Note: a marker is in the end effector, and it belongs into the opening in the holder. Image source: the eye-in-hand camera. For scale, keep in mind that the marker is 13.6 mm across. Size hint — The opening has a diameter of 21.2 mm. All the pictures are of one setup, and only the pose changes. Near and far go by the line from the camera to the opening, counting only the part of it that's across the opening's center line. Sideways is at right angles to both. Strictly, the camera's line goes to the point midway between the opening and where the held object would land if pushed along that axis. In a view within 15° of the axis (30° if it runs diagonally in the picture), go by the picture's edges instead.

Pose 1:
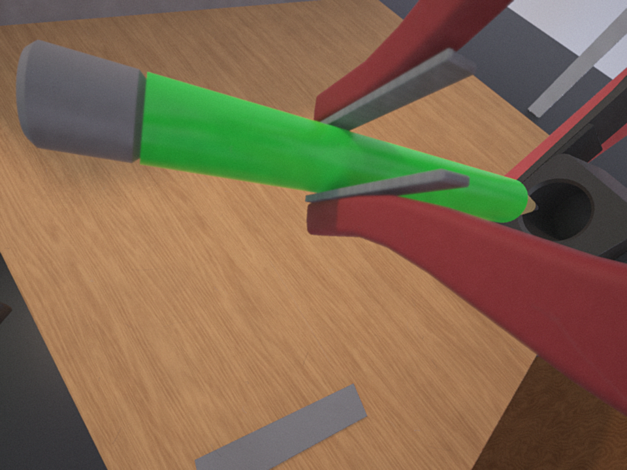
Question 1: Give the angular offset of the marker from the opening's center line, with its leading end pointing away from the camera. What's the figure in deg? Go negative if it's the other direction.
0.0

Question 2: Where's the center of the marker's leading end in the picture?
(536, 207)

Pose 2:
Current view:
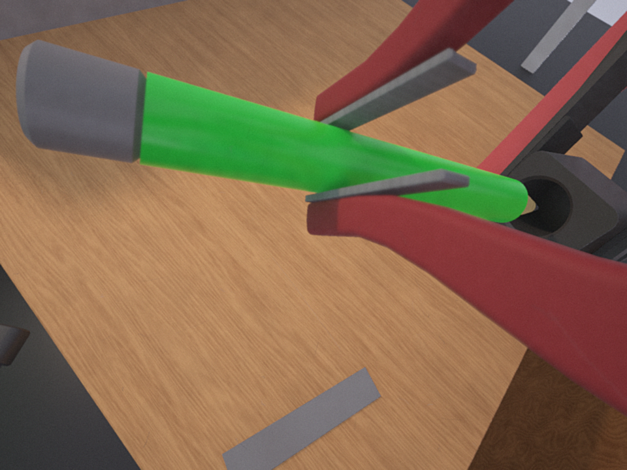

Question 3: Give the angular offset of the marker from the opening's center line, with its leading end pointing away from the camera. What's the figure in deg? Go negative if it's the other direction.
0.0

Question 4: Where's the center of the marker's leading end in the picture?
(536, 207)

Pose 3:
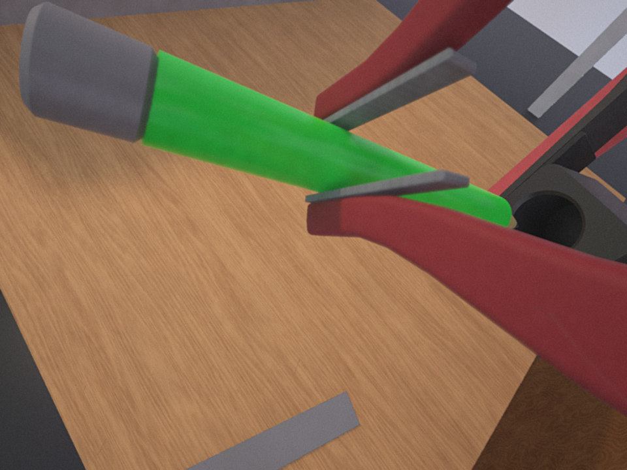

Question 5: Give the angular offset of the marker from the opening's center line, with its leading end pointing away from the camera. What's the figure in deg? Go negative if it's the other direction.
+3.3

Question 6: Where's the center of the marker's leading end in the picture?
(516, 225)

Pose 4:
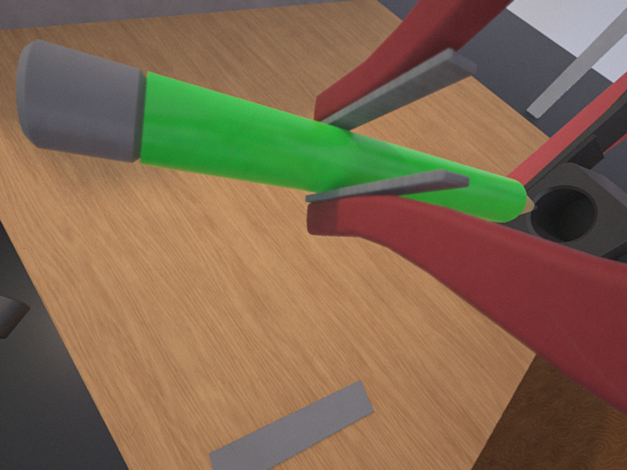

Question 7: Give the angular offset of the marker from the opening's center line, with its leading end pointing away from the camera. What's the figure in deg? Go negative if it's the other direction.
+0.1

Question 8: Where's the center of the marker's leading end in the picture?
(534, 207)

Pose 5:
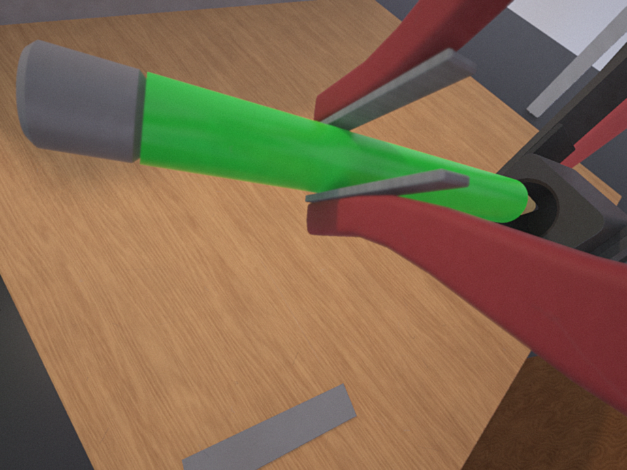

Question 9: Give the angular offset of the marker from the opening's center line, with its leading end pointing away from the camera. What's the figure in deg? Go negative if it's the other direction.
0.0

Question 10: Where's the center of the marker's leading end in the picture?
(536, 207)

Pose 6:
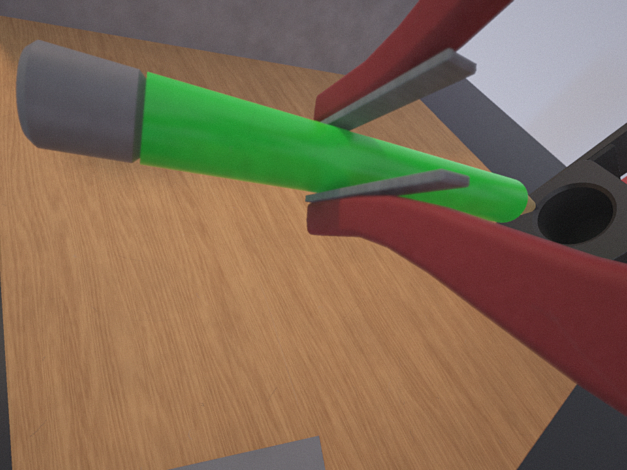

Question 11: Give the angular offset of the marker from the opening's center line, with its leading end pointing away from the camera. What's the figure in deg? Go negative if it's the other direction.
+12.0

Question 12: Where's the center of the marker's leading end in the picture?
(536, 207)
